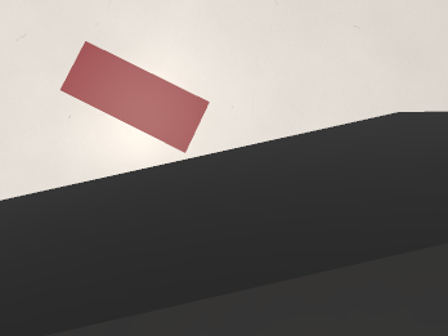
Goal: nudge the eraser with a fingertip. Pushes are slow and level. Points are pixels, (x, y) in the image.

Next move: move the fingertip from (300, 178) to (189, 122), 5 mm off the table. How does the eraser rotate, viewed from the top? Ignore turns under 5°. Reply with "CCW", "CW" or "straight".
straight
